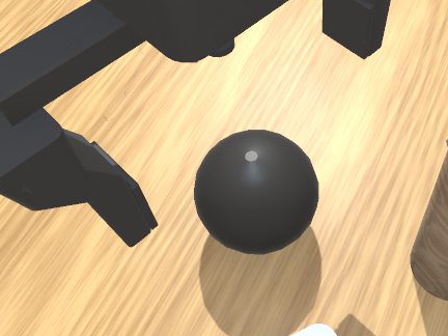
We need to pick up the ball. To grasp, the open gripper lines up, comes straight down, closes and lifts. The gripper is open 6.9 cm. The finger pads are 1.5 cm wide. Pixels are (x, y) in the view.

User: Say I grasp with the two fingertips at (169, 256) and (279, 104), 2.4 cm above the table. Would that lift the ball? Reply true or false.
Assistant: true
